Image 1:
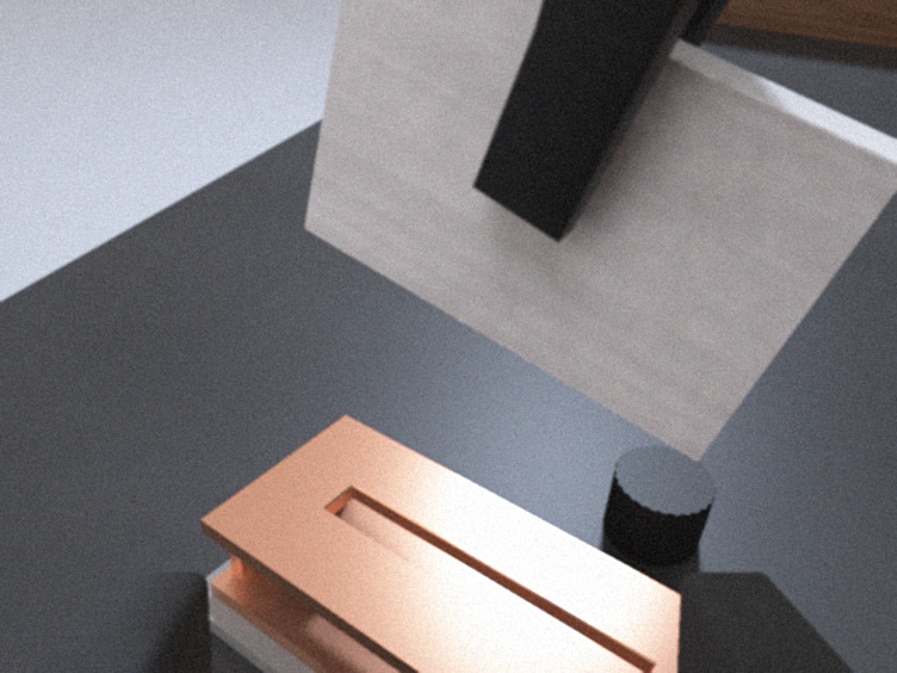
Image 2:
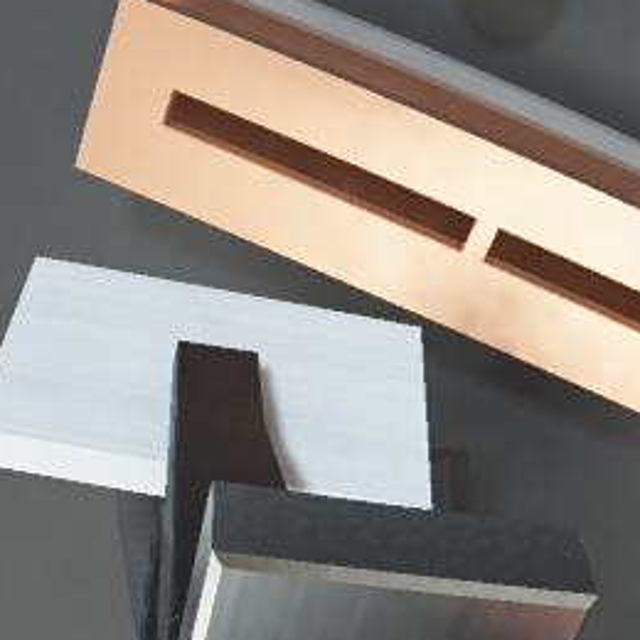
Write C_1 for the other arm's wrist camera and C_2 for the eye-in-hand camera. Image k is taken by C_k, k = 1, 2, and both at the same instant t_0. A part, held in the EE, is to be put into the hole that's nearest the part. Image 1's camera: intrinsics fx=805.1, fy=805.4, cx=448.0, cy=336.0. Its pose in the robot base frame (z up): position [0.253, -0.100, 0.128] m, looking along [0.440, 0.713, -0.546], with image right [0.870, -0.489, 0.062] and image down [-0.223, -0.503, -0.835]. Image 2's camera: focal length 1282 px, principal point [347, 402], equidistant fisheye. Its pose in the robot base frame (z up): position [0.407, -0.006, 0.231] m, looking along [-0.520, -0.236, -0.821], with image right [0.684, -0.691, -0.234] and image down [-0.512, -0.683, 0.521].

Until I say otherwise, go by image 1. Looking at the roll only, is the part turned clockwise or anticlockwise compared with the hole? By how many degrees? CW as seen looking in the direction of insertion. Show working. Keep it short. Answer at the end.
Across its leading end, its midline runs from [317, 221] to [702, 448]
Matched to the hole, that would run from [332, 213] to [694, 464]
So it's rolled about 6° anticlockwise
Final answer: anticlockwise, 6 deg
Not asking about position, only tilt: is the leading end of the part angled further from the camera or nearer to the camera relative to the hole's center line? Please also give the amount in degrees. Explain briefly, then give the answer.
If it were straight, the part would be seen about 58° from end-on
It's seen about 51° from end-on
Its tail end leans 58 - 51 = 7° nearer to the camera, so its leading end points further from the camera
Final answer: further, 7 deg
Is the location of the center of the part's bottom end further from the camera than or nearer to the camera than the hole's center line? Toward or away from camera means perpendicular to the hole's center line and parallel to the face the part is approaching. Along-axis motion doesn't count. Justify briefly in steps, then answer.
Image 1: leading end at [497, 327], hole at [475, 578]
Image 2: leading end at [226, 306], hole at [317, 169]
Let g be the gap along the axis, d the offset away from image 1's camera, and s the offset to the right in image 1
s ≈ -1.1 mm
In image 1 it looks 30.9 mm out along the axis: 0.65 g + 0.76 d = 30.9
In image 2 it looks 24.3 mm out along the axis: 0.44 g - 0.67 d - 0.6 s = 24.3
Solving: g = 50.2 mm, d = -2.3 mm
Final answer: nearer
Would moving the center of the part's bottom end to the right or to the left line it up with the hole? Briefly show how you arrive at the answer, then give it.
Leading end at [497, 327], hole at [475, 578]
Gap along the axis ≈ 50.0 mm
Pushed straight in, it lands at [467, 587]
Its miss has a component of 7.0 px to the left
Scale that way ≈ 6.16 px/mm
Offset = 7.0 / 6.16 = 1.1 mm
Final answer: right
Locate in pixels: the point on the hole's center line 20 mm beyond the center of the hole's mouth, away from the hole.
[486, 489]
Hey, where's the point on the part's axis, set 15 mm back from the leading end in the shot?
[534, 233]
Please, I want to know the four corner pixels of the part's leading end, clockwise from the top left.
[304, 229], [329, 213], [709, 435], [696, 462]
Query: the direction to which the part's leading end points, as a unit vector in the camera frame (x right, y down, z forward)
[-0.25, 0.71, 0.65]
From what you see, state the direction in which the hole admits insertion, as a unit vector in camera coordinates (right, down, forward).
[-0.06, 0.84, 0.55]
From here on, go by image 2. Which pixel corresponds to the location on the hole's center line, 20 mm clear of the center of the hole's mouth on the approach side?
[286, 213]
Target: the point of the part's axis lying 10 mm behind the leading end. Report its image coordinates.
[220, 345]
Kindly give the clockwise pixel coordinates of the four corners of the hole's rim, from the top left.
[173, 90], [476, 218], [461, 252], [162, 125]
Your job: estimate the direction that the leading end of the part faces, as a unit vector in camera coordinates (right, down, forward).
[0.01, -0.62, 0.79]
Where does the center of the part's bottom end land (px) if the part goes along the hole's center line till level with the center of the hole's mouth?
[312, 180]
